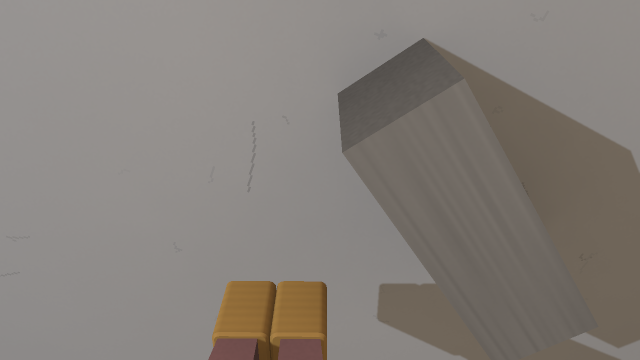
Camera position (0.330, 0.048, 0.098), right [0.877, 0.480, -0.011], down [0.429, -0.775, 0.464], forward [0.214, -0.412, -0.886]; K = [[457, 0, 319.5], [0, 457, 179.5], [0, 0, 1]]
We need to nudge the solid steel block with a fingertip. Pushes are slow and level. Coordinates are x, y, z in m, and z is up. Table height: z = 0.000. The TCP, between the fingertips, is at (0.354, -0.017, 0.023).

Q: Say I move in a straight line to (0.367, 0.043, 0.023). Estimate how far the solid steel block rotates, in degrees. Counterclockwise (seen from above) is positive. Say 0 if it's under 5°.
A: -54
